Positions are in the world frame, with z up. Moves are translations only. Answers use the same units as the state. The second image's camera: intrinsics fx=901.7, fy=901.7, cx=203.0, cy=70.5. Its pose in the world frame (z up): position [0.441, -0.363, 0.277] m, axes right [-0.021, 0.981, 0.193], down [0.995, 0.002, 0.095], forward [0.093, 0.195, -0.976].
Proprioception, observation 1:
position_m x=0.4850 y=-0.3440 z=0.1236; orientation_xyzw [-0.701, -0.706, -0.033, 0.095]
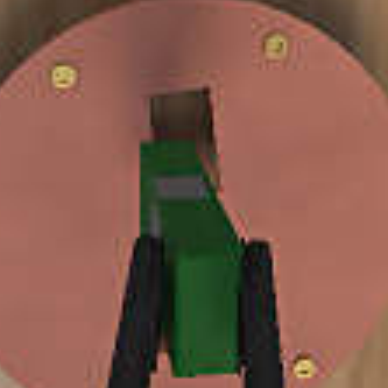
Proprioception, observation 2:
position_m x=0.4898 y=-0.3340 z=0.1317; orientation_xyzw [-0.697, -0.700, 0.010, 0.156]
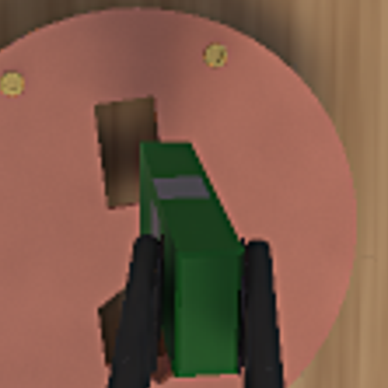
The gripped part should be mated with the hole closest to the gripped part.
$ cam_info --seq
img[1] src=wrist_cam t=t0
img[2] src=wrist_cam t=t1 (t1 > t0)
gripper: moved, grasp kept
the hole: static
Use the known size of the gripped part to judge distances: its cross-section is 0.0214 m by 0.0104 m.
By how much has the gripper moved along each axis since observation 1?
x=0.0048 y=0.0100 z=0.0081
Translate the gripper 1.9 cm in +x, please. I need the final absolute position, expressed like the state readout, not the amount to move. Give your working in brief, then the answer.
Now at x=0.4898 y=-0.3340 z=0.1317
Move by x=0.0190 y=0.0000 z=0.0000
x: 0.4898 + 0.0190 = 0.5088
y: -0.3340 + 0.0000 = -0.3340
z: 0.1317 + 0.0000 = 0.1317
Answer: x=0.5088 y=-0.3340 z=0.1317
